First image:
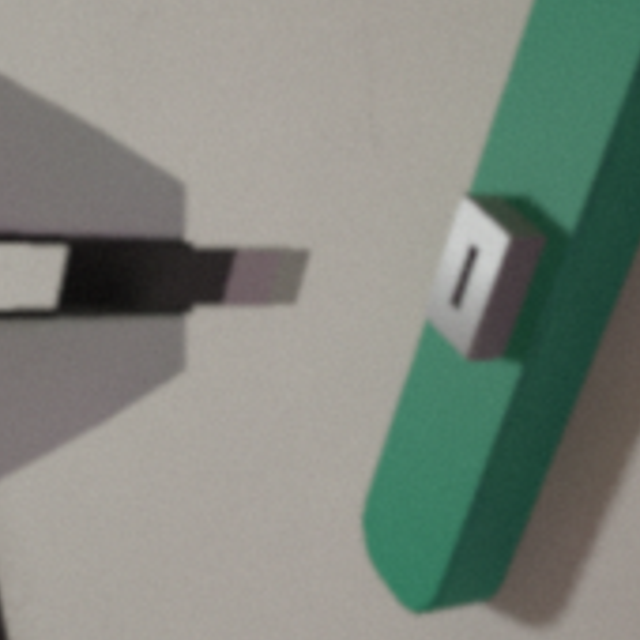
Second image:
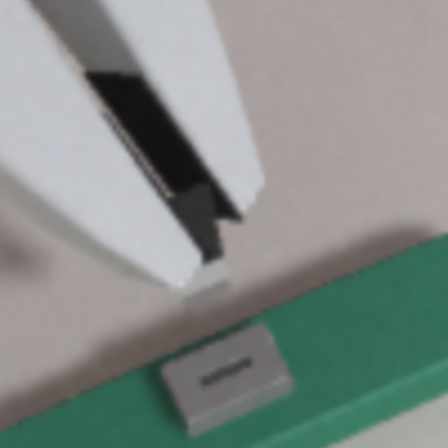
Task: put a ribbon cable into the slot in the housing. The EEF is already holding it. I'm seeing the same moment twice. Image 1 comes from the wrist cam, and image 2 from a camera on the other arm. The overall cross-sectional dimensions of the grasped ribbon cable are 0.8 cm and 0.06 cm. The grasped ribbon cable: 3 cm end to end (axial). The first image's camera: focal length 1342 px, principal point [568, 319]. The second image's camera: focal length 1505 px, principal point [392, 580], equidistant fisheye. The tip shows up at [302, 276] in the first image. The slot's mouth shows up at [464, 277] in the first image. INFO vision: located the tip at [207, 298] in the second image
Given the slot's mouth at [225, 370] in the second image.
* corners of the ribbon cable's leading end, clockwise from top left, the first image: [309, 247], [311, 250], [295, 305], [293, 303]
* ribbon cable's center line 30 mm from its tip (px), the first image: [62, 276]
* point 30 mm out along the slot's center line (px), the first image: [267, 276]
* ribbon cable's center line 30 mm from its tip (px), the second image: [182, 192]
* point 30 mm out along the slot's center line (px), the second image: [203, 282]
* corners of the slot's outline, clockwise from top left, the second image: [198, 377], [247, 355], [252, 364], [202, 386]
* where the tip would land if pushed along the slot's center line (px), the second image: [225, 370]
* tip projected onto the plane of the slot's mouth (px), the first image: [464, 277]
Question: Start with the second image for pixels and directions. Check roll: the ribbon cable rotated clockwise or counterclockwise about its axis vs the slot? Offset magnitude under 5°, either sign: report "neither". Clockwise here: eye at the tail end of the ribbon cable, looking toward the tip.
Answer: neither
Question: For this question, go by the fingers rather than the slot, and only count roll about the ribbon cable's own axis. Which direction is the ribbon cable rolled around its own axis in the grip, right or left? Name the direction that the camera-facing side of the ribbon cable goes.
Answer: left
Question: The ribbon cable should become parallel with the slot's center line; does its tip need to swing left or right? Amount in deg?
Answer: 0°
